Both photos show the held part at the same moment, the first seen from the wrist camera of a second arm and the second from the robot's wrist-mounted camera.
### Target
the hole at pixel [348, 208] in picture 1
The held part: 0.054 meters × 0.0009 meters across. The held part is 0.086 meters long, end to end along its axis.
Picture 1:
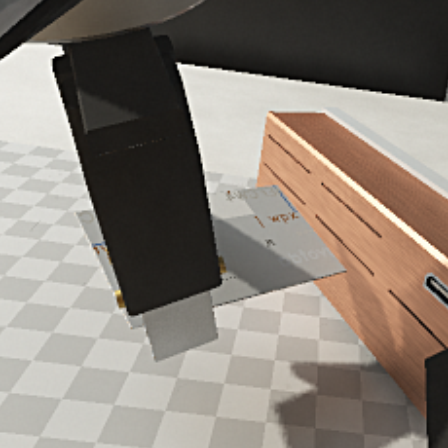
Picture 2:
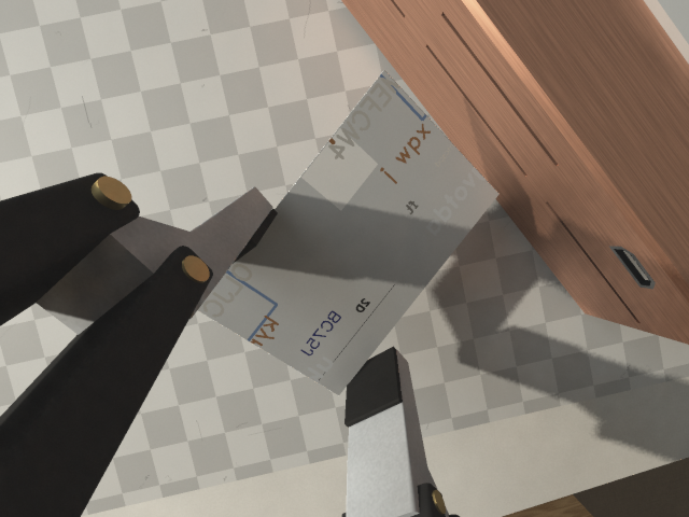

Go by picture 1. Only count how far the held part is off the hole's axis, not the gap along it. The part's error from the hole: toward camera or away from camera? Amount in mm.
Away from camera, 3 mm.

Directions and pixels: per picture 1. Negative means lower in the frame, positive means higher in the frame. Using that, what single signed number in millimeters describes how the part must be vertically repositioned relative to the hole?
+6 mm

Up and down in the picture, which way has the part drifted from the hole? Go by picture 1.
Down

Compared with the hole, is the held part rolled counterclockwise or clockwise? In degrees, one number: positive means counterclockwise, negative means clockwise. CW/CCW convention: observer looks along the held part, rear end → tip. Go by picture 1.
-16

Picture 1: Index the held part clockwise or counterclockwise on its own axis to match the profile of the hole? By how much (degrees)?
Counterclockwise, 16°

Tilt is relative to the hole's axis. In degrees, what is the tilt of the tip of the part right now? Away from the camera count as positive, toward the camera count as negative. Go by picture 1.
+11°

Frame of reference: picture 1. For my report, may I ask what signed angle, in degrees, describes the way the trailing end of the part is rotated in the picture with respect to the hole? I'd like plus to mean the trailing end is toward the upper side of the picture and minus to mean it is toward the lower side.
-5°

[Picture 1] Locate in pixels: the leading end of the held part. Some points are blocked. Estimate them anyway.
(309,225)

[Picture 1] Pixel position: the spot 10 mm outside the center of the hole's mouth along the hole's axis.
(327,209)

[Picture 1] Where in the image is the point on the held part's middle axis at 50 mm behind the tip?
(200,246)

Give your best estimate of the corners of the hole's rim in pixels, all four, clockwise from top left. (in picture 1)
(322,182), (380,234), (379,237), (321,185)

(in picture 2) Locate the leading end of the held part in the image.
(446,136)

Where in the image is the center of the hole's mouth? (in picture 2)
(500,90)

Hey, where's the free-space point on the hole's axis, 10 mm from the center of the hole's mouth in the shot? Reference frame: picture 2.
(473,113)

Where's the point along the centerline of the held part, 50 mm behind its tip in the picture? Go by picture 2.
(345,264)

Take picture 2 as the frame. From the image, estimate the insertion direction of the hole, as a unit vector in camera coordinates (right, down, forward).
[0.77, -0.64, -0.01]

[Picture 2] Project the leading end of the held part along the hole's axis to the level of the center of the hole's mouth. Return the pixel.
(490,100)

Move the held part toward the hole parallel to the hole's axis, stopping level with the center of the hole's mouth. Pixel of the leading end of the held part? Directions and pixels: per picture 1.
(346,222)
